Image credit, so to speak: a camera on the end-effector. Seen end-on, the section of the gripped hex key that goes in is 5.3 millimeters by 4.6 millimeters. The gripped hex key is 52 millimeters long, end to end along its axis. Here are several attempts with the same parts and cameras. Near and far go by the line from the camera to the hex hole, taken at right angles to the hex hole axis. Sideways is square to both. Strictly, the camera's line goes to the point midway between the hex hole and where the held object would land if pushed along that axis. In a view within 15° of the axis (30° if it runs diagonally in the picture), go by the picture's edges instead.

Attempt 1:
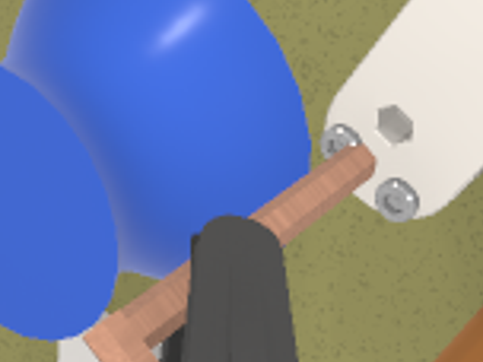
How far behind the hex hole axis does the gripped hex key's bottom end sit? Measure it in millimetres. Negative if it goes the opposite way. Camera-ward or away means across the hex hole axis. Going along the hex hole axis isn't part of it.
3
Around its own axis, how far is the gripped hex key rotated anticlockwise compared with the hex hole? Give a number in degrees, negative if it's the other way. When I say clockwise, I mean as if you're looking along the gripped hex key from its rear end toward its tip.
-7
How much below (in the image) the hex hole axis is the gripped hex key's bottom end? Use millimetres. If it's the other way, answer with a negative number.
1
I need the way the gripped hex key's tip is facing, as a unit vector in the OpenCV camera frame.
[0.61, -0.34, 0.72]

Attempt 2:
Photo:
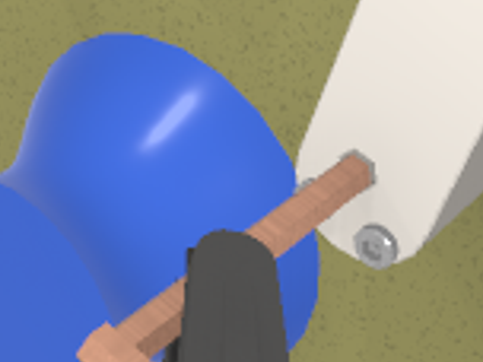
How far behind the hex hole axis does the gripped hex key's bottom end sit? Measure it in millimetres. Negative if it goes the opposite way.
0
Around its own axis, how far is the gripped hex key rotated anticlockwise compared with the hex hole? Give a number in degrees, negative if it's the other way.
0
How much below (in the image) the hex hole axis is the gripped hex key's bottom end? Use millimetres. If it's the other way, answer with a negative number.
0
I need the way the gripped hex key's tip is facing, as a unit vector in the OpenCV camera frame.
[0.61, -0.34, 0.72]

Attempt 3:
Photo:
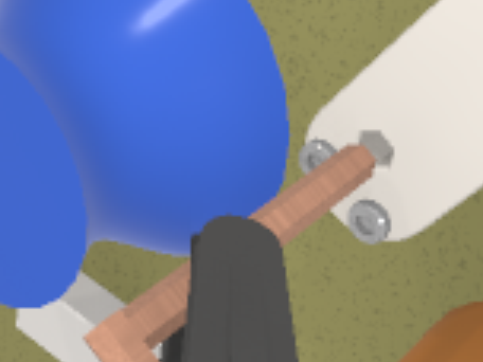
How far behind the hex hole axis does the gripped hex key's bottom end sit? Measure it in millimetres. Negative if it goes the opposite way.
0
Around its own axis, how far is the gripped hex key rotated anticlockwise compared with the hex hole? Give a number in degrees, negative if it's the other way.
0
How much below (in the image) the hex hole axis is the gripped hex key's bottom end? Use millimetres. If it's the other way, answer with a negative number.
0
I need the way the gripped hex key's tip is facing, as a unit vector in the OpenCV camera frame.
[0.60, -0.34, 0.72]

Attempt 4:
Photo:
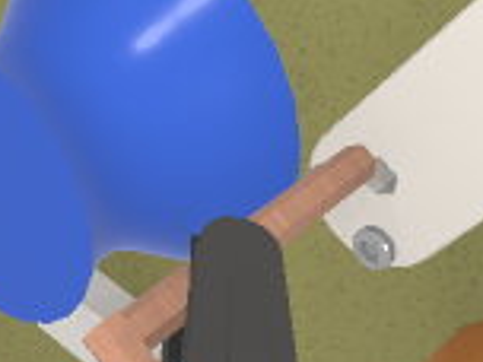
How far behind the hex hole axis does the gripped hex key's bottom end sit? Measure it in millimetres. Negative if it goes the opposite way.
0
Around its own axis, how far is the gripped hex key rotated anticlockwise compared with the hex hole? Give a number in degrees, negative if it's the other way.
3
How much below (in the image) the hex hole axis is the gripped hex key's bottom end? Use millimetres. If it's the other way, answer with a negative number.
-3
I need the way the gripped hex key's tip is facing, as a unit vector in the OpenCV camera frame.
[0.61, -0.34, 0.72]

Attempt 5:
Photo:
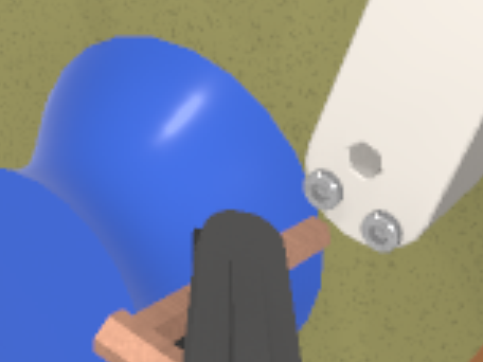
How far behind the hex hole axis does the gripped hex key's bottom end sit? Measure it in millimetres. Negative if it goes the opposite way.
5
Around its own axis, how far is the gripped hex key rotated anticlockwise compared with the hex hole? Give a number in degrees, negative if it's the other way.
4
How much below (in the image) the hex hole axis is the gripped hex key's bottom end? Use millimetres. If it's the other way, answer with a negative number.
4
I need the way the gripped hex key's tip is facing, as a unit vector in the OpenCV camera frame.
[0.47, -0.12, 0.88]

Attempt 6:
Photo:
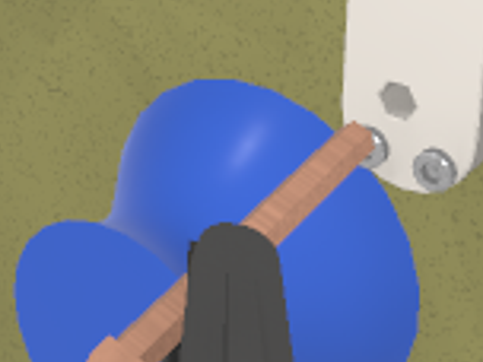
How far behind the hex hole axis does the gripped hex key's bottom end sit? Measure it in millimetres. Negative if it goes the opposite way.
-1
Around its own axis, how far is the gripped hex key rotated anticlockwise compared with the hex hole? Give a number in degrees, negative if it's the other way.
-19
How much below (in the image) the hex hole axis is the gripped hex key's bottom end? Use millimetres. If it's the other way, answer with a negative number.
1
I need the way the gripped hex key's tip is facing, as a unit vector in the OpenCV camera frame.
[0.60, -0.47, 0.65]

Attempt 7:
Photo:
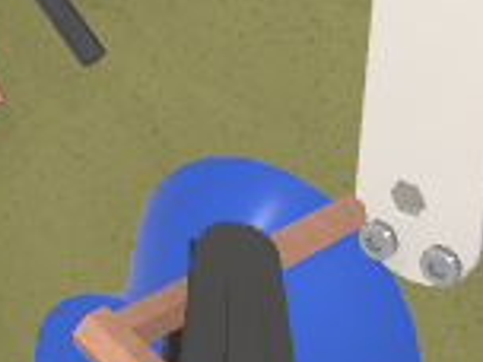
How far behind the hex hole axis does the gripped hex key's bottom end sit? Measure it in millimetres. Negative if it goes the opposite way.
-5
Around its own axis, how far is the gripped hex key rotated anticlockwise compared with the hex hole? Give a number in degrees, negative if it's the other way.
-18
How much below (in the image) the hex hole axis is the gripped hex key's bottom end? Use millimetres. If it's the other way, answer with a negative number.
-3
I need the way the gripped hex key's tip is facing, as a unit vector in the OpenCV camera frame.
[0.61, -0.19, 0.77]
